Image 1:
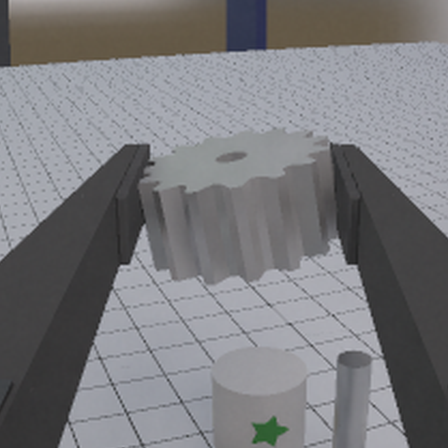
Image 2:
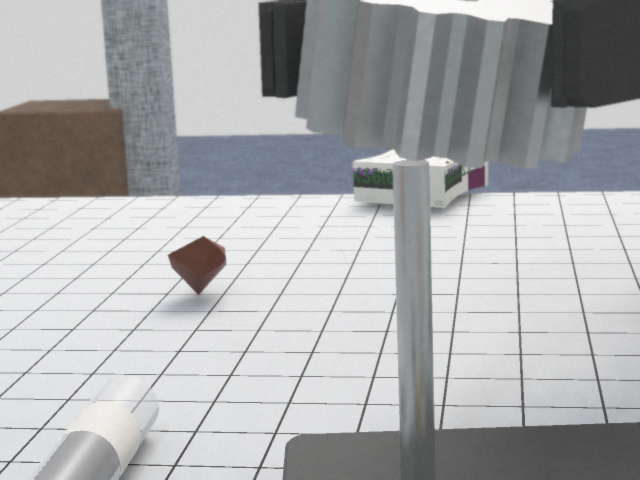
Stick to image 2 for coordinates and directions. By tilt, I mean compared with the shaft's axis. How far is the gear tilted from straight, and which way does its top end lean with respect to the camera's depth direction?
4 degrees, top end toward the camera
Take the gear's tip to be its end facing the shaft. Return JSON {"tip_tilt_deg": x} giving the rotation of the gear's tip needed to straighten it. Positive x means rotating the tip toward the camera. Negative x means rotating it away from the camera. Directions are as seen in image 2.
{"tip_tilt_deg": 4}
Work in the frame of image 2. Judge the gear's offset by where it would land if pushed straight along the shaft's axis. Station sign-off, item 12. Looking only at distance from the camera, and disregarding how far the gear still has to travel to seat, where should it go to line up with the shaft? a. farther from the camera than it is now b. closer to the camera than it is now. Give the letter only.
a
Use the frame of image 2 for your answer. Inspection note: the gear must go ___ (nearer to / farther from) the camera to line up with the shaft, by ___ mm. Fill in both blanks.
Farther from, 36.0 mm
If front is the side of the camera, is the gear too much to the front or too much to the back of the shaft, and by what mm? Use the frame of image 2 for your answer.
Too much to the front, 36.0 mm.
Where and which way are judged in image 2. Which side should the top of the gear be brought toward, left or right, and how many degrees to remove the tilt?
Left, 9°
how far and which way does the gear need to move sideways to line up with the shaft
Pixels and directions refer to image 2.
4.1 mm left
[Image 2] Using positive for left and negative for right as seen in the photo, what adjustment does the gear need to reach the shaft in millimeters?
+4.1 mm
